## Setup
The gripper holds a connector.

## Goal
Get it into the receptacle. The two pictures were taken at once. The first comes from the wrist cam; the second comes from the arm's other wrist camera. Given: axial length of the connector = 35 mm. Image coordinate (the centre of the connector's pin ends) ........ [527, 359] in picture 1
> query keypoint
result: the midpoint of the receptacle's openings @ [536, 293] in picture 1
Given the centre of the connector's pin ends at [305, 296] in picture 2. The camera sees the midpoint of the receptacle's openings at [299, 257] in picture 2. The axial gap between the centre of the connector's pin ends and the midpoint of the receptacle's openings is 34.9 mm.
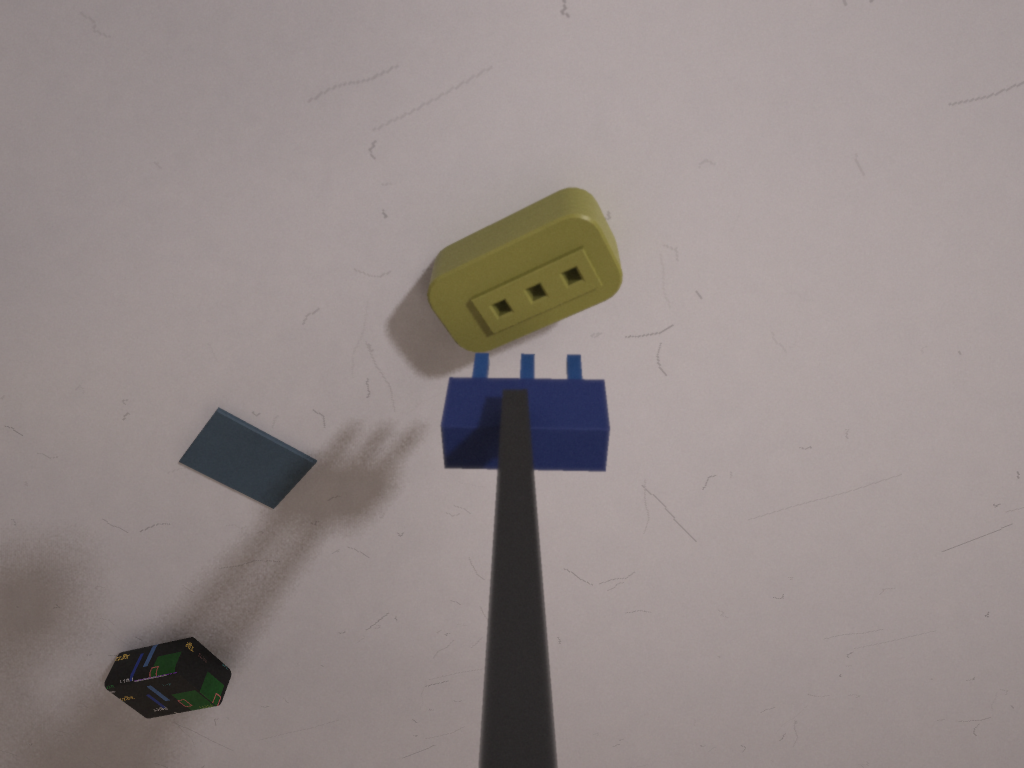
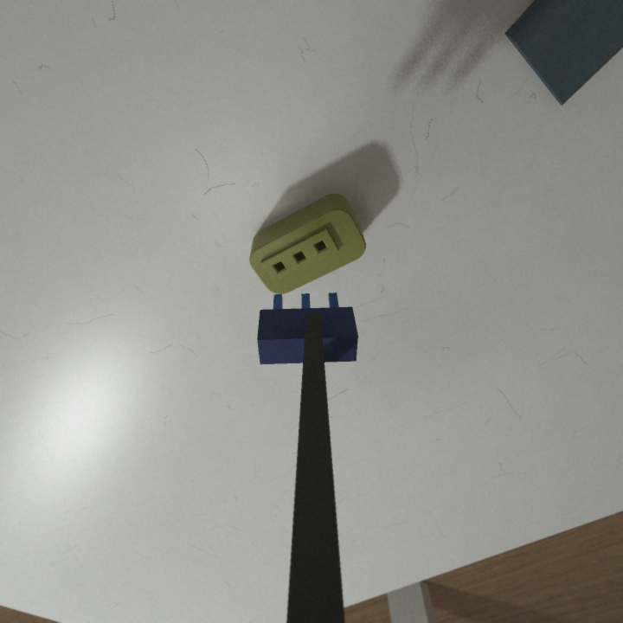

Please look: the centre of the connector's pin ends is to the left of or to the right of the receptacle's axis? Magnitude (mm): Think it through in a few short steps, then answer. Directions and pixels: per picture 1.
Leading end at [527, 359], receptacle at [536, 293]
Gap along the axis ≈ 34.9 mm
Pushed straight in, it lands at [529, 291]
Its miss has a component of 7.0 px left
Scale that way ≈ 3.3 px/mm
Offset = 7.0 / 3.3 = 2.1 mm
Answer: 2.1 mm left
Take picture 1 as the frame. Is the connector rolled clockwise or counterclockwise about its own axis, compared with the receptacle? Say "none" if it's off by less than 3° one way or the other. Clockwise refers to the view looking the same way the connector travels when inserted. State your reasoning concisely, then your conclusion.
Across its leading end, its midline runs from [475, 358] to [580, 360]
Matched to the receptacle, that would run from [482, 378] to [575, 339]
So it's rolled about 28° clockwise
Answer: Clockwise
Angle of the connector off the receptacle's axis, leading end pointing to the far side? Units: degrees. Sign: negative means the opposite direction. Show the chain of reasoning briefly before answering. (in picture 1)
Leading end at [527, 359]
10 mm back along its center line: [527, 382]
If it were straight, that would be at [527, 382]
The difference has a component of 0.5 px to the near side
At about 3.13 px/mm, that's 0.5 / 3.13 = 0.2 mm
Its rear end leans asin(0.2 / 10) = 1° that way, so its leading end points to the far side
Answer: 1
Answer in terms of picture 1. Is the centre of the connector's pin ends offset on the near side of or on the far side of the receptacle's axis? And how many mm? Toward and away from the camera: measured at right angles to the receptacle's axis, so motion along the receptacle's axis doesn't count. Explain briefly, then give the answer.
Picture 1: leading end at [527, 359], receptacle at [536, 293]
Picture 2: leading end at [305, 296], receptacle at [299, 257]
Let g be the gap along the axis, d the offset away from picture 1's camera, and s the offset to the right in picture 1
s ≈ -2.1 mm
In picture 1 it looks 17.1 mm out along the axis: 0.51 g + 0.86 d + 0.01 s = 17.1
In picture 2 it looks 17.5 mm out along the axis: 0.48 g - 0.88 d + 0.01 s = 17.5
Solving: g = 35.0 mm, d = -0.8 mm
Answer: 0.8 mm to the near side
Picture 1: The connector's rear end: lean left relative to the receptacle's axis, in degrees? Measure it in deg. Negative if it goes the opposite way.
0
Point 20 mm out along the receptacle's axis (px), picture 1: [535, 330]
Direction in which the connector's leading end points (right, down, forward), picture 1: [0.04, -0.60, 0.80]
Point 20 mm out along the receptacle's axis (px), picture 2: [300, 277]
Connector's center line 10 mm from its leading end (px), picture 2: [306, 310]
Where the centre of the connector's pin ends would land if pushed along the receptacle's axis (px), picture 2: [304, 258]
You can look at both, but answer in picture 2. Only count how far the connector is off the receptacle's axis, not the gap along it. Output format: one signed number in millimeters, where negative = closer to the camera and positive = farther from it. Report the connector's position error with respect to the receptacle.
0.8
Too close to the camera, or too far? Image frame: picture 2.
Too far.
